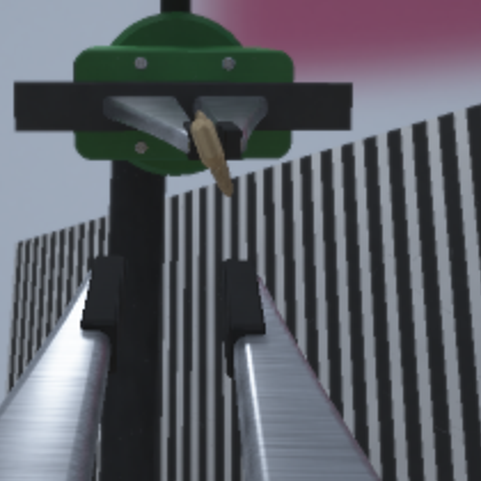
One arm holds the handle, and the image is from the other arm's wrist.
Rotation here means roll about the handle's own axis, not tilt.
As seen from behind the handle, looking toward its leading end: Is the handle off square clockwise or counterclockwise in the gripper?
Clockwise
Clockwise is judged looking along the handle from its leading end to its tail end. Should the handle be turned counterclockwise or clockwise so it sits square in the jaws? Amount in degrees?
Clockwise, 20 degrees
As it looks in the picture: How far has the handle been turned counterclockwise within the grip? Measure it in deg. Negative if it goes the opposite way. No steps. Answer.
20
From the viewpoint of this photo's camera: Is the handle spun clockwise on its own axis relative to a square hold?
No
